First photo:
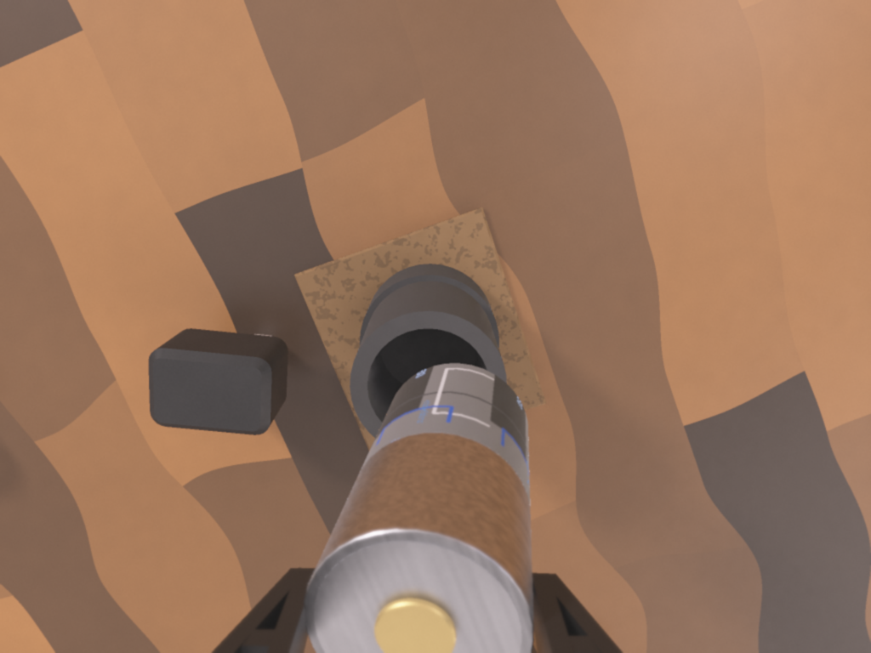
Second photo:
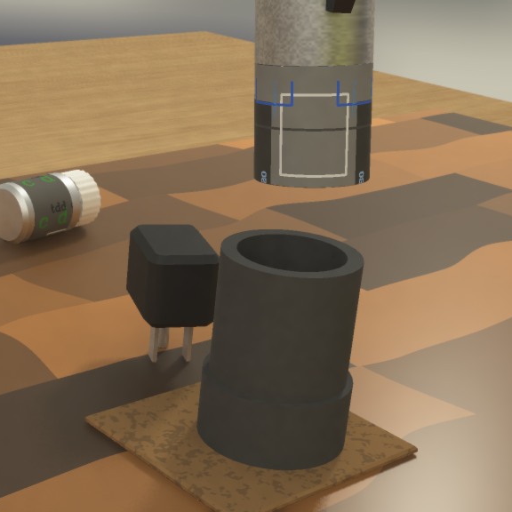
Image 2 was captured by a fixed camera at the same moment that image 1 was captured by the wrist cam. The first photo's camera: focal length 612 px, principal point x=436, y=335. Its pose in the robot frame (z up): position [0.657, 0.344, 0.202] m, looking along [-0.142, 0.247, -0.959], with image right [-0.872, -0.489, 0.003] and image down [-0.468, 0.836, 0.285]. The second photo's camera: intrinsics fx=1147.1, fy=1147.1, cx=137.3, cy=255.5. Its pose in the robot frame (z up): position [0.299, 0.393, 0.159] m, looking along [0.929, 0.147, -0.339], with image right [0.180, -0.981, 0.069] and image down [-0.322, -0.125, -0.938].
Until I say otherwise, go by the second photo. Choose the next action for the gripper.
Swing the gripped object's tail end 6° to the right and 5° toward the viewer, pivoting on its leading end. Move the gripped object 2.9 mm to the left and 6.4 mm away from the viewer. Then guide it straight in.
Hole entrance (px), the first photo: x=428, y=387
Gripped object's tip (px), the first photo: x=457, y=428
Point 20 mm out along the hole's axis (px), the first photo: x=427, y=417
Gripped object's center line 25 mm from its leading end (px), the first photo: x=445, y=487
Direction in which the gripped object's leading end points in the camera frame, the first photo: [0.13, -0.32, 0.94]
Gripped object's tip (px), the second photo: x=311, y=178
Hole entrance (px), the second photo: x=291, y=252
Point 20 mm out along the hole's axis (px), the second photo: x=299, y=188
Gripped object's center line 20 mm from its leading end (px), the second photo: x=312, y=109
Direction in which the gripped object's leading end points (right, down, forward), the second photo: [0.02, 0.97, 0.23]
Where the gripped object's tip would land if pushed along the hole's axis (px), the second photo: x=301, y=260
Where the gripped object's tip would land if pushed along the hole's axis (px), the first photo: x=454, y=388
